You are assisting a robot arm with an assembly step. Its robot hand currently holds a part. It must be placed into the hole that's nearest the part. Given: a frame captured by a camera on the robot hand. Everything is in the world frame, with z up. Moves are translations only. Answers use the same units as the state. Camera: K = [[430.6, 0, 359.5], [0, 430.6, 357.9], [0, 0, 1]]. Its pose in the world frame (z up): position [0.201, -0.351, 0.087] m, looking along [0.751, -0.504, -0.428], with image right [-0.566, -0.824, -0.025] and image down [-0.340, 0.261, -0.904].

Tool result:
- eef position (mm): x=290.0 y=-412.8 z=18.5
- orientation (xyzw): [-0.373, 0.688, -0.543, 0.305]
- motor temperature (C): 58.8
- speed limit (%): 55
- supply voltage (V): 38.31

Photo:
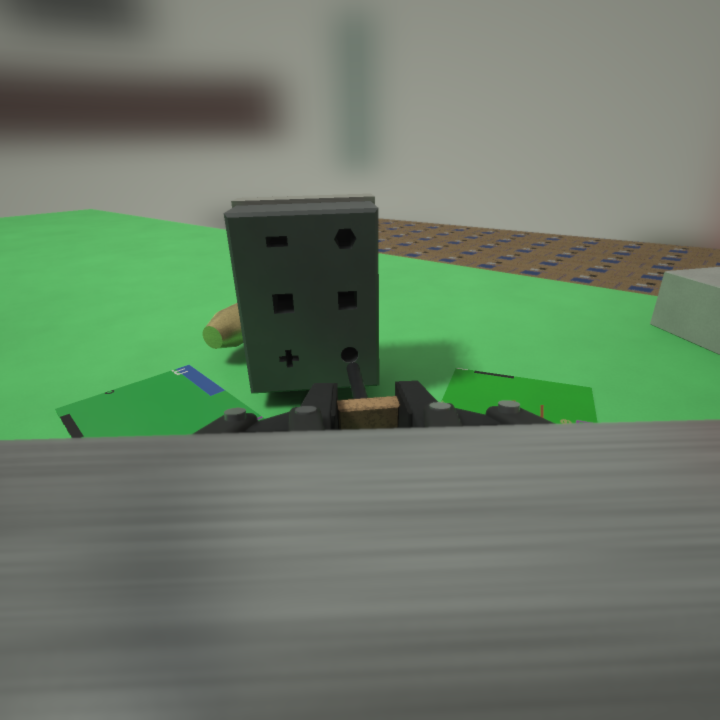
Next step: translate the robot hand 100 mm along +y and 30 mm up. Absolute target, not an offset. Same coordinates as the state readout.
x=290.0 y=-312.8 z=48.5
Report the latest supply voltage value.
38.31 V
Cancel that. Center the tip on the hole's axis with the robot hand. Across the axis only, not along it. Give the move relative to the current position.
x=0.3 y=0.5 z=1.2
